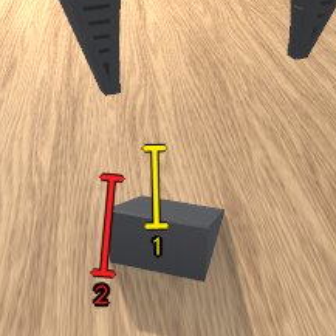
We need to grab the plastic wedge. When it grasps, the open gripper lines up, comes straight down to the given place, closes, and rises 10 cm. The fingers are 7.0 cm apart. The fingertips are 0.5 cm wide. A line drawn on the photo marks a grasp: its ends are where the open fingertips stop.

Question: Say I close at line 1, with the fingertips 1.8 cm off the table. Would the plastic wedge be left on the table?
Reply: Yes
